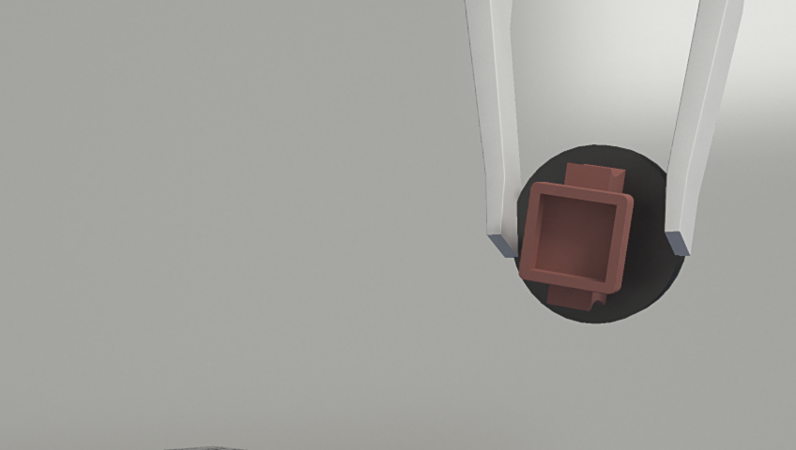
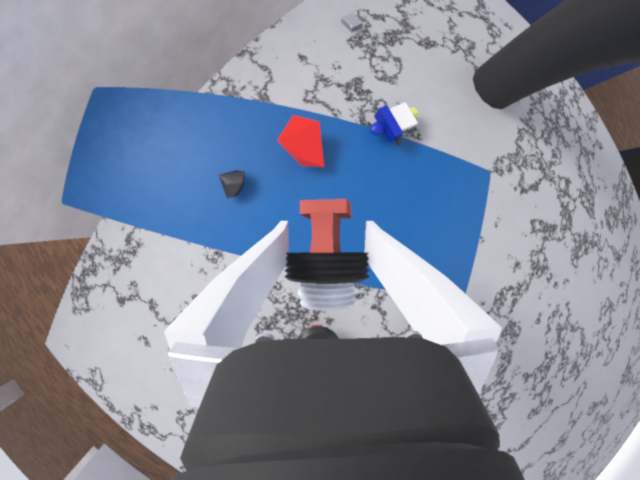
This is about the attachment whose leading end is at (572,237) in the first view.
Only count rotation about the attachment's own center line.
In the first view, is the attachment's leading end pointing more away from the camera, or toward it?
toward
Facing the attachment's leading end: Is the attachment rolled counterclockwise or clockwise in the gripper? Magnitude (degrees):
10° clockwise
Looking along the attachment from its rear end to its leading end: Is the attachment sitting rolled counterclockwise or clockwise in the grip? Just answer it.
counterclockwise
